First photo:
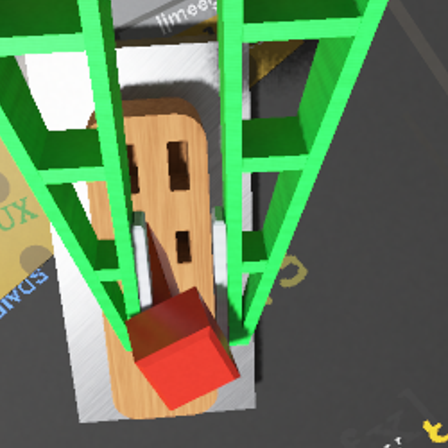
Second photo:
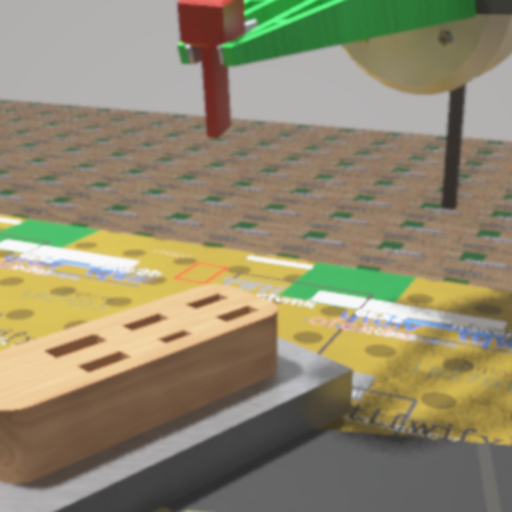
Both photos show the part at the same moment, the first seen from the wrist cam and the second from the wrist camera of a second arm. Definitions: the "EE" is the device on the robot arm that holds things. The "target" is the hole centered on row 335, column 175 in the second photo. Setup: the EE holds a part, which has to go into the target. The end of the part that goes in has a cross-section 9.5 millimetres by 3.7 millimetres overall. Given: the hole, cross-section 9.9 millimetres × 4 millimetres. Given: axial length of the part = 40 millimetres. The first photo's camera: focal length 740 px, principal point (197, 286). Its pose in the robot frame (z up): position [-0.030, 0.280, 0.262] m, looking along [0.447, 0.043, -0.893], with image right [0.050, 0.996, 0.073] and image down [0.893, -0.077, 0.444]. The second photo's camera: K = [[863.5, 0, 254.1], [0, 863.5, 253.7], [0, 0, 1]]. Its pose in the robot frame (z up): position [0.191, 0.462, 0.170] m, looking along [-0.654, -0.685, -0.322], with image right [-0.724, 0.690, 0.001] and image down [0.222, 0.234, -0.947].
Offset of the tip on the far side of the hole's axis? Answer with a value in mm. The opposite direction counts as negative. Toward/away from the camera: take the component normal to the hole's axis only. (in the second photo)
22.6
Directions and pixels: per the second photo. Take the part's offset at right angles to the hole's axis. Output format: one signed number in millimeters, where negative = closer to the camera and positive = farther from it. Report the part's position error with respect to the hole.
22.6
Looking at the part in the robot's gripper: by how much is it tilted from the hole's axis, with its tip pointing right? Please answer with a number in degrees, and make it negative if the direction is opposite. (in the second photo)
3
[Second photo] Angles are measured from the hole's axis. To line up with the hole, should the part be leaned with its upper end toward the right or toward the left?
Its upper end should be leaned toward the right.
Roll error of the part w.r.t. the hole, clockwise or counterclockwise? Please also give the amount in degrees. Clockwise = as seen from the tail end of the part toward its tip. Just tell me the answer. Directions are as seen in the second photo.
counterclockwise, 23°
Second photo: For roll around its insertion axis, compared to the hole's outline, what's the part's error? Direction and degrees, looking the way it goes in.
Counterclockwise 23°
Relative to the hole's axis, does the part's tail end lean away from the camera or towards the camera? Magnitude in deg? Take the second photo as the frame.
towards, 13°
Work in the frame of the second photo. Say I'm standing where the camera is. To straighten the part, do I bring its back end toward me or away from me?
Away
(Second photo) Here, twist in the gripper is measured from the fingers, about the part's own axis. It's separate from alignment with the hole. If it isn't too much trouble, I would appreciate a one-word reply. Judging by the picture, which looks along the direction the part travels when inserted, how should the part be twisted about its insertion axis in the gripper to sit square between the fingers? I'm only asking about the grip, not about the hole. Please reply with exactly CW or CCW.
CW
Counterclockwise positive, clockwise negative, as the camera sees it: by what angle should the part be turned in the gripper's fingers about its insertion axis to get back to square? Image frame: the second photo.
-21°
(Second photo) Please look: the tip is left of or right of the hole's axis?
right
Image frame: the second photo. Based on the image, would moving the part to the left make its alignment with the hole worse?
No
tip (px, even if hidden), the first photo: (149, 241)
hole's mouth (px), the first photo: (183, 247)
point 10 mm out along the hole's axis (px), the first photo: (185, 262)
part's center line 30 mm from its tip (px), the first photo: (178, 336)
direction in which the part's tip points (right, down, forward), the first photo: [-0.22, -0.59, 0.78]
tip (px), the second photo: (219, 132)
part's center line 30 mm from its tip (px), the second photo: (212, 29)
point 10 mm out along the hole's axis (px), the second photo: (174, 303)
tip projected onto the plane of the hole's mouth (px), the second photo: (221, 304)
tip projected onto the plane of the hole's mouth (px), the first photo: (146, 164)
